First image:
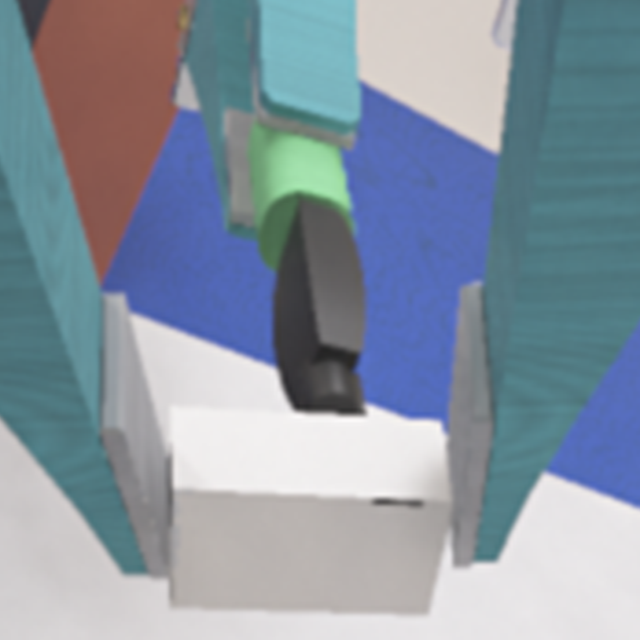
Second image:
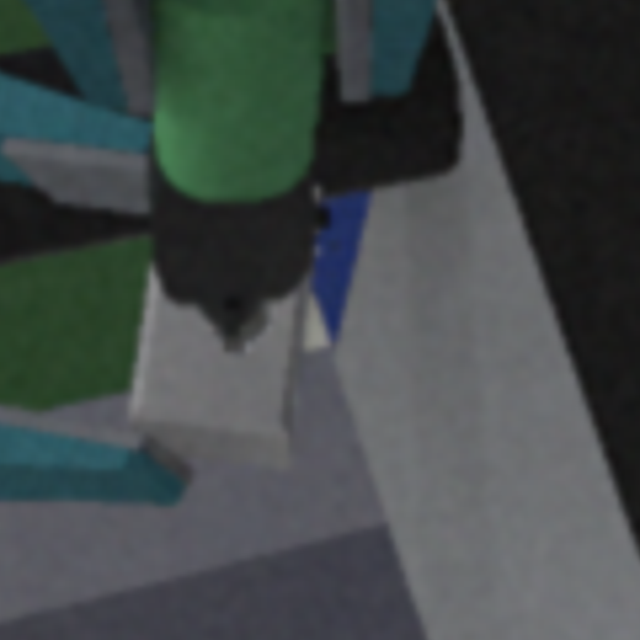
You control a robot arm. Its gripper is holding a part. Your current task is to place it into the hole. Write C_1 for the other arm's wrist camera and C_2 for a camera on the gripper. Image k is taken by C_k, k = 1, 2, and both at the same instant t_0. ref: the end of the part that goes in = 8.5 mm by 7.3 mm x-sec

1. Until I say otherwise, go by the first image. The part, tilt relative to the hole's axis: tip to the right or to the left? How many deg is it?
Right, 1 degree
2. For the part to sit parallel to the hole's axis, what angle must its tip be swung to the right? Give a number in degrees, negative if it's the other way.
-1
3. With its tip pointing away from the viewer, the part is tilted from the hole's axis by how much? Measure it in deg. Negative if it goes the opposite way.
-2
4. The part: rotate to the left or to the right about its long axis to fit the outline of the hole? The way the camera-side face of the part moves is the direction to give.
Left
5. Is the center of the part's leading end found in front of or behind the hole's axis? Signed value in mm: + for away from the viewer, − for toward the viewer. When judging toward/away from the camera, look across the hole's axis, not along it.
0.2
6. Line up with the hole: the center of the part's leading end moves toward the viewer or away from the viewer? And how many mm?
Toward, 0.2 mm
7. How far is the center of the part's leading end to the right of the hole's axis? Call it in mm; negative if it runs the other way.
3.6
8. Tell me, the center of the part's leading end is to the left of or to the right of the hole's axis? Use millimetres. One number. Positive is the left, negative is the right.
-3.6
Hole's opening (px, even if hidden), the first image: (313, 482)
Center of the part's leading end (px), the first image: (332, 414)
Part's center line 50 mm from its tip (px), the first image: (304, 226)
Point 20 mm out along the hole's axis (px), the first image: (303, 387)
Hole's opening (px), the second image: (239, 312)
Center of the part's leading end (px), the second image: (228, 300)
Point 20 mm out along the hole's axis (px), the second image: (235, 251)
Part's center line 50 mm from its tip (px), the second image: (234, 110)
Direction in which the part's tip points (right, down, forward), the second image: [-0.09, 0.28, 0.96]
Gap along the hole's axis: 13.6 mm
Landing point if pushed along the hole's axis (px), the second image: (231, 339)
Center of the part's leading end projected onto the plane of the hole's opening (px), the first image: (341, 480)
